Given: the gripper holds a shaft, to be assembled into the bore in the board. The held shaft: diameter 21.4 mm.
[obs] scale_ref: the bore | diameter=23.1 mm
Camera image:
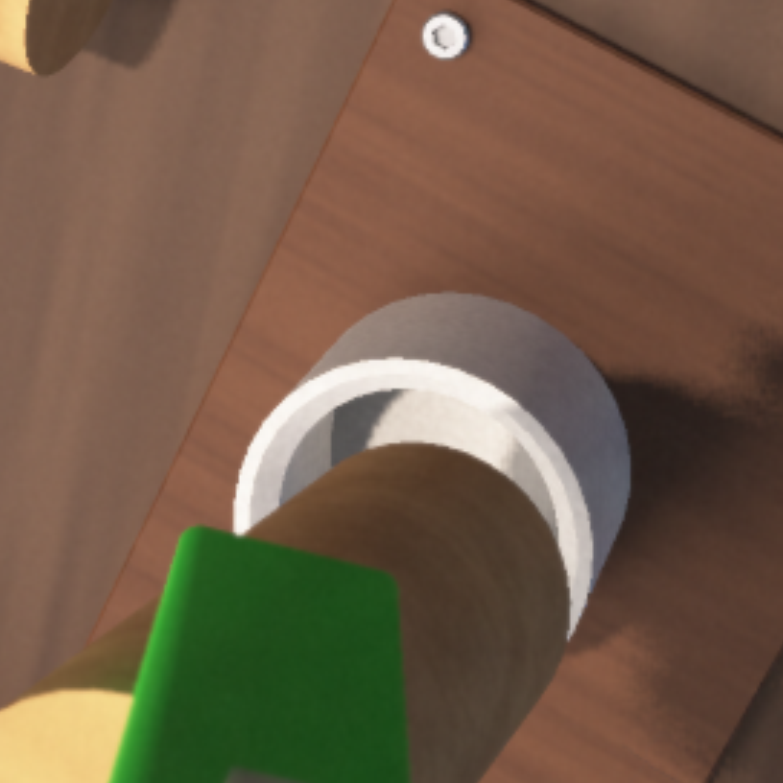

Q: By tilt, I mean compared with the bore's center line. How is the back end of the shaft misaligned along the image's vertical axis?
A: Tilted up
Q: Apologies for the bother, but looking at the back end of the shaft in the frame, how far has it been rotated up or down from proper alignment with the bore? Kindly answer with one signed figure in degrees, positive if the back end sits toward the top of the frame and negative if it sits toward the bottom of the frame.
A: +8°
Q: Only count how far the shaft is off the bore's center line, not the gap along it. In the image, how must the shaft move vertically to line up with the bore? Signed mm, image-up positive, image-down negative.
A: -5.1 mm
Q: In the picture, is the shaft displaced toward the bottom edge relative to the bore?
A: No
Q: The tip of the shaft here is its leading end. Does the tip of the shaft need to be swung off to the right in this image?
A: No.
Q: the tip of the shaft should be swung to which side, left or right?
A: left
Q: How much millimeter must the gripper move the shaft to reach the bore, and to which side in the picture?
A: 6.4 mm to the left
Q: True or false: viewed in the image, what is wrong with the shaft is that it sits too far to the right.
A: True
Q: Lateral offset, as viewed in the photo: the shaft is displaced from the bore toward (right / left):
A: Right
